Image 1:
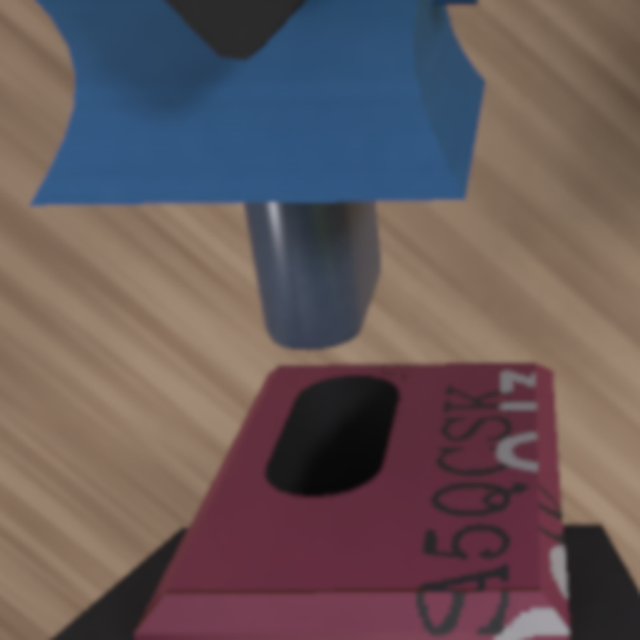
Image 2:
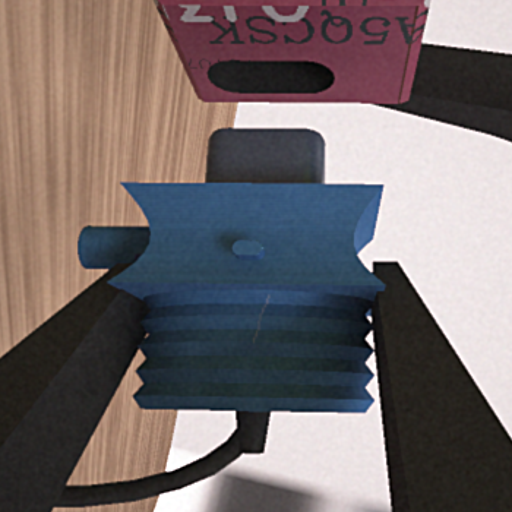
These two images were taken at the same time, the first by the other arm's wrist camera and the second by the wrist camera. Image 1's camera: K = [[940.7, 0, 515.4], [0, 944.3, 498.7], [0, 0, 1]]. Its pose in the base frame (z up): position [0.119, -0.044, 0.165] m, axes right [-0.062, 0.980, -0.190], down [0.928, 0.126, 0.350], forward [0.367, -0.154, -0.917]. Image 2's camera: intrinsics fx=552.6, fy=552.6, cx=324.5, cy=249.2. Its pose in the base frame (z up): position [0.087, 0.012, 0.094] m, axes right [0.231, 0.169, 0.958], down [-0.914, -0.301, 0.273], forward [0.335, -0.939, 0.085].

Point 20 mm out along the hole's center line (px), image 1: (308, 216)
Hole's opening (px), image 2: (271, 77)
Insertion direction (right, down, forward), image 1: [0.01, 0.83, 0.55]
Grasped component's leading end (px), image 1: (328, 302)
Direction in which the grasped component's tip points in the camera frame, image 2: [0.02, -0.96, 0.28]
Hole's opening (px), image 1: (336, 429)
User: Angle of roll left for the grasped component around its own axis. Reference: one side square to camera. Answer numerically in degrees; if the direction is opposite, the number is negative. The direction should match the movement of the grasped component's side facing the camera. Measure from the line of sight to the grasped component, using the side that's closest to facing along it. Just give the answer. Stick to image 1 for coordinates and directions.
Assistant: 13
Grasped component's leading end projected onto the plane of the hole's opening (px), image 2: (270, 75)
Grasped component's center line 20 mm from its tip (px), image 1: (295, 49)
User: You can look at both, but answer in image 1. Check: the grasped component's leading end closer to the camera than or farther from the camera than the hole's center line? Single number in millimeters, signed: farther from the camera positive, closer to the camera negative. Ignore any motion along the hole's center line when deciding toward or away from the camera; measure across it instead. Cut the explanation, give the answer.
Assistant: -0.2
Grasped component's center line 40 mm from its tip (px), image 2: (255, 371)
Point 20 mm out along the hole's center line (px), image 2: (265, 179)
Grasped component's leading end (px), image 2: (267, 138)
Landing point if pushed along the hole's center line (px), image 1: (345, 429)
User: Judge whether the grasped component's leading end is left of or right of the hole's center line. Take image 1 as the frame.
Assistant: Right
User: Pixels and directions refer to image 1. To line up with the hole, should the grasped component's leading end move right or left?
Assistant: Left
